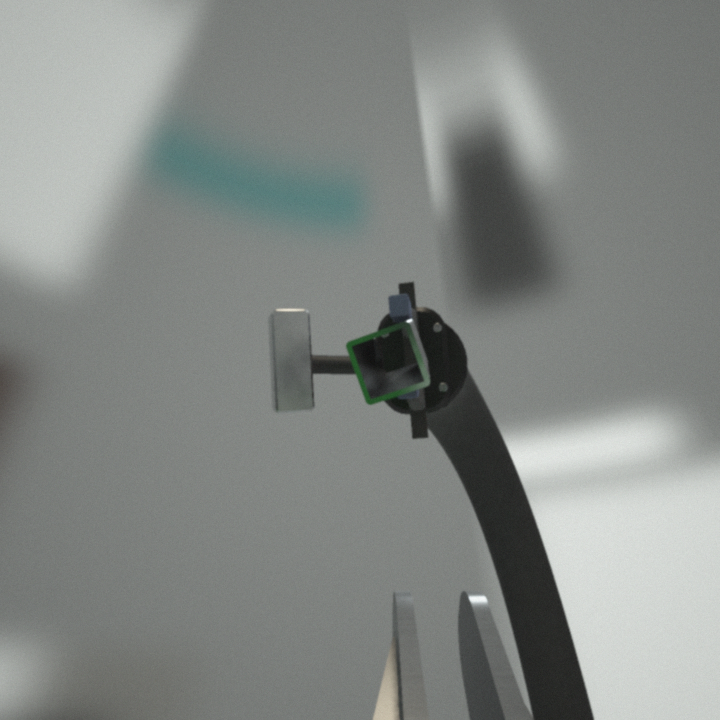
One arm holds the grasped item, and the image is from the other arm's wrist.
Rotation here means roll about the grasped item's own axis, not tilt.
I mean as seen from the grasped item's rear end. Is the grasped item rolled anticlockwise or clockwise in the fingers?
Clockwise

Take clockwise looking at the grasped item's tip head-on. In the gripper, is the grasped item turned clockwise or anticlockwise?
Anticlockwise
